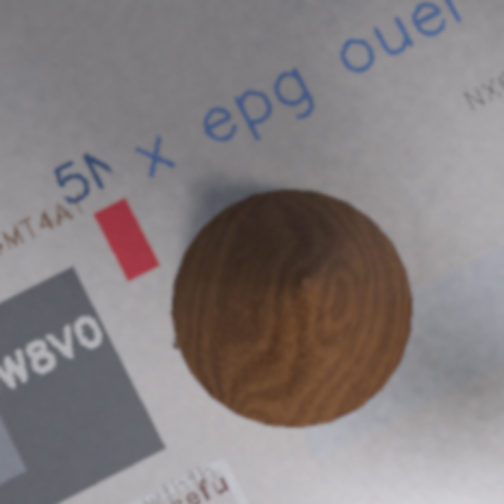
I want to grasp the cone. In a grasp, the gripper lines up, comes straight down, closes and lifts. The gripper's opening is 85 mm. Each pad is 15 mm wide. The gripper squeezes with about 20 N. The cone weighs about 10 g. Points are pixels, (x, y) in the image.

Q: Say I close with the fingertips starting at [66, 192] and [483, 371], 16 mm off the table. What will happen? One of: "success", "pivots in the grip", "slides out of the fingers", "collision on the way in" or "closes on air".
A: slides out of the fingers
